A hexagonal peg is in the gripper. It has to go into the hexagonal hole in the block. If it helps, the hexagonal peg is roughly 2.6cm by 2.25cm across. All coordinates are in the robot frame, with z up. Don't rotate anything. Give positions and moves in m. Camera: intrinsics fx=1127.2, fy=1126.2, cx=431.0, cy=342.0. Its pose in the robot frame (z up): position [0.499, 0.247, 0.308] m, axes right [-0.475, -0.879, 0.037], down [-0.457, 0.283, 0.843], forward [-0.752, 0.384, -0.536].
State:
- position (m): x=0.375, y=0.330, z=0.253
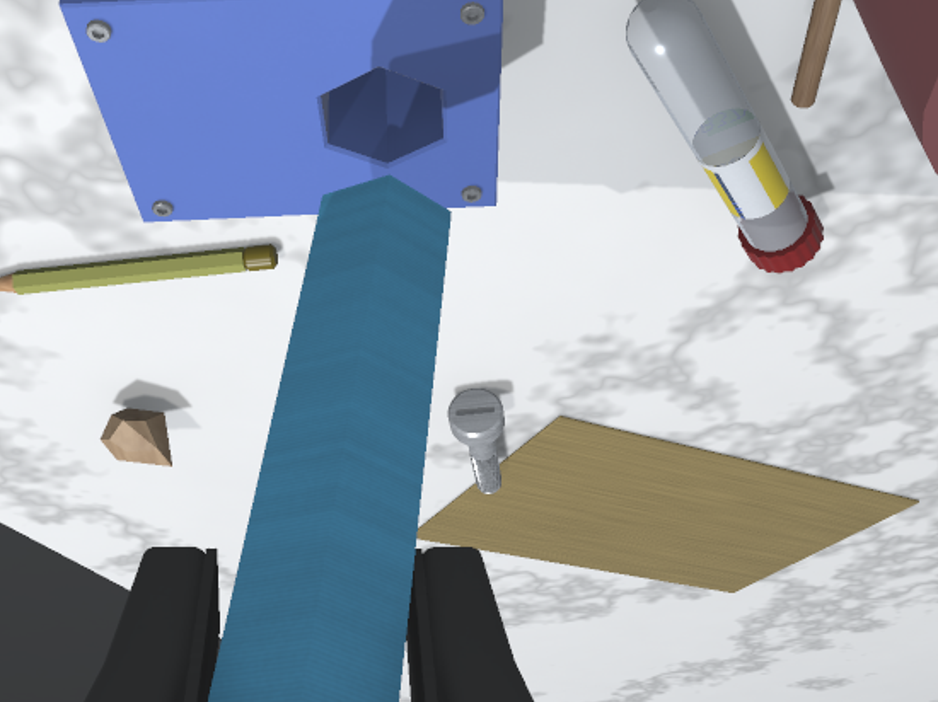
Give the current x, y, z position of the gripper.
x=0.375, y=0.330, z=0.253
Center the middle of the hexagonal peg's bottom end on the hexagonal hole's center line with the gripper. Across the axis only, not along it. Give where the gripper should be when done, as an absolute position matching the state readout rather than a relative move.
x=0.371, y=0.332, z=0.253
